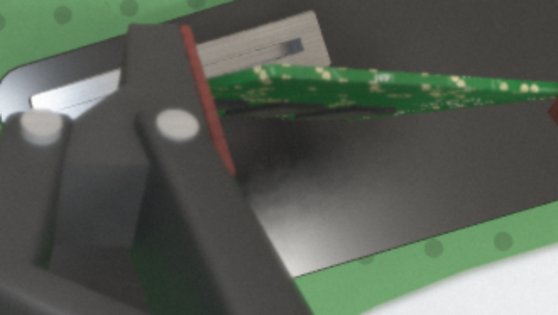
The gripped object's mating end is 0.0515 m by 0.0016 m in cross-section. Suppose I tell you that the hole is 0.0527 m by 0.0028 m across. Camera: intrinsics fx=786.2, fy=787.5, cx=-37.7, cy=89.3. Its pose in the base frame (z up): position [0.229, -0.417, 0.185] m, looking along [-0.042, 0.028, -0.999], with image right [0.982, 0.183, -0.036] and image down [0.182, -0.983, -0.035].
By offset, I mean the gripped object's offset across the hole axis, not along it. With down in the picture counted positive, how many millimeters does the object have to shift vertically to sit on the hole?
-6.7 mm

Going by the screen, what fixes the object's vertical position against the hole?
Bring it higher

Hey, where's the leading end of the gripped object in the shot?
(228, 112)

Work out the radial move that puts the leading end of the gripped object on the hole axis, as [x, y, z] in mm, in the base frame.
[-4.7, 5.9, 0.0]

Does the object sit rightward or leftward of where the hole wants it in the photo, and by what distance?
Rightward, 3.6 mm

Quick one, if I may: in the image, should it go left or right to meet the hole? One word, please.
left

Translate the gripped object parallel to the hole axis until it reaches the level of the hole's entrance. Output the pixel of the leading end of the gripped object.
(197, 113)

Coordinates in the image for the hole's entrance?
(180, 80)

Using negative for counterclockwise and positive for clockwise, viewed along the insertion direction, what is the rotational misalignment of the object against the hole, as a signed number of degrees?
+18°

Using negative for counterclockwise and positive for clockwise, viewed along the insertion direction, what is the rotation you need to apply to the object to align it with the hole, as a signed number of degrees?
-18°

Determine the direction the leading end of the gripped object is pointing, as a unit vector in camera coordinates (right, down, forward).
[-0.30, 0.12, 0.95]

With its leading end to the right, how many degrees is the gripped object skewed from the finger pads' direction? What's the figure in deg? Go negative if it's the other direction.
-19

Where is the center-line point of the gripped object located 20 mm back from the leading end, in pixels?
(307, 100)

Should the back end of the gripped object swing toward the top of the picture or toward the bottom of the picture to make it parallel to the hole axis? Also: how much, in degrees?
5° down

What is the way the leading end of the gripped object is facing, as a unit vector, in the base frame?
[-0.32, -0.15, -0.94]

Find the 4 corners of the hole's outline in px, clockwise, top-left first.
(57, 111), (300, 37), (304, 50), (61, 123)

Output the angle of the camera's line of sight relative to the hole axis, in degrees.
14

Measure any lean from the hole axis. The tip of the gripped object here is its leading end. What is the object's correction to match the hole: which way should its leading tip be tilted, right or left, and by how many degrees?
Right, 20 degrees

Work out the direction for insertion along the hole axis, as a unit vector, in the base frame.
[0.00, 0.00, -1.00]

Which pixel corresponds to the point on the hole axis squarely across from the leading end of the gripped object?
(207, 75)
